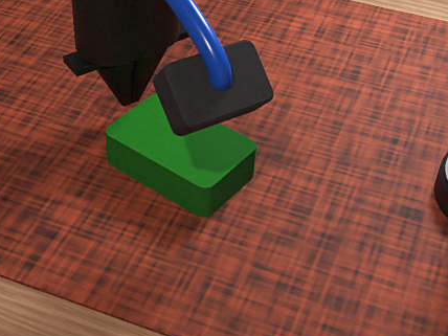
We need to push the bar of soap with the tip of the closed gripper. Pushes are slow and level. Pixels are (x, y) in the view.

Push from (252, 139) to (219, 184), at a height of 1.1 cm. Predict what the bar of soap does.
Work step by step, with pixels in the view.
In the view, it goes mostly down.
The center of mass is at (179, 152).
The push's line passes right of the center of mass.
Pushing down, right of the center of mass, turns it clockwise.
Answer: It slides, and turns clockwise by about 40° (seen from above).
